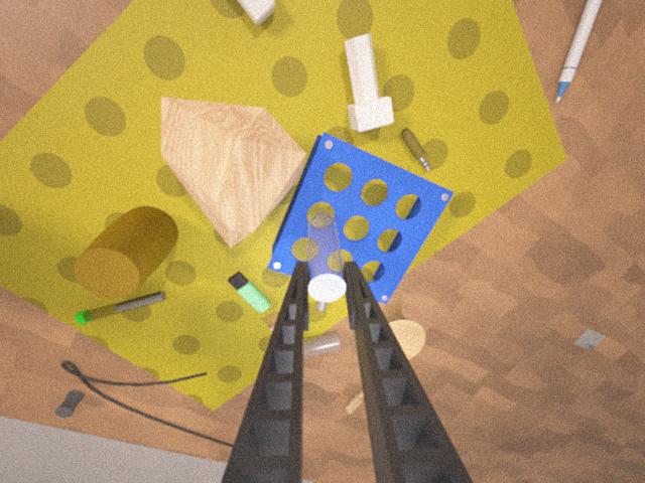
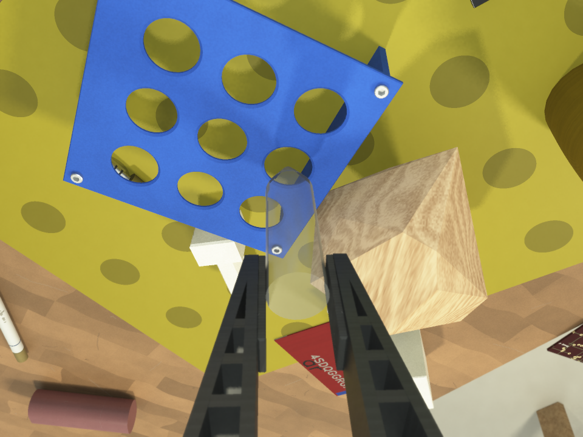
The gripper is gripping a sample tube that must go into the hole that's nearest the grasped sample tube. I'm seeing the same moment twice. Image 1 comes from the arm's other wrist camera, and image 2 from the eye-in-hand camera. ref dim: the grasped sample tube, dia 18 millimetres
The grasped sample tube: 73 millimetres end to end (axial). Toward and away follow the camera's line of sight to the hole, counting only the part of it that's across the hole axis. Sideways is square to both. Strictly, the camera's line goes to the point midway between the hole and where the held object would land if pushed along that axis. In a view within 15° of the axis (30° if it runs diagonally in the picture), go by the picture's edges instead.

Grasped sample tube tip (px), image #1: (321, 214)
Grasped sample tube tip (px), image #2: (287, 171)
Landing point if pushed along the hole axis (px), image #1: (321, 214)
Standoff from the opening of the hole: 0.6 mm
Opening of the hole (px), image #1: (321, 215)
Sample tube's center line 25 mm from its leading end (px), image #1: (322, 234)
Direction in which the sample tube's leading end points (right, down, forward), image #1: [-0.04, -0.55, 0.83]
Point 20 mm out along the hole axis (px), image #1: (325, 226)
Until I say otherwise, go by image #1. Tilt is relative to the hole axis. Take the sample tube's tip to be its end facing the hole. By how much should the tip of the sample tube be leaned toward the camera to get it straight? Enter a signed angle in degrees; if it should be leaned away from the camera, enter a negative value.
-7°
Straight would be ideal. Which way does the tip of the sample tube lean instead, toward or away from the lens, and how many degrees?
Toward the lens, 7°
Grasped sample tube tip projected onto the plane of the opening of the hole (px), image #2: (287, 170)
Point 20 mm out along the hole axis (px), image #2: (284, 200)
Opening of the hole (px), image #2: (288, 168)
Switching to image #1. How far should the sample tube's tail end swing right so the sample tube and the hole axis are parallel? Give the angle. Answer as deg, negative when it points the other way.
+8
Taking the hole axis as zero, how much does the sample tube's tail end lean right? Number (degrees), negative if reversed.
-8
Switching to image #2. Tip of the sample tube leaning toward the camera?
No
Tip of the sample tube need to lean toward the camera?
Yes
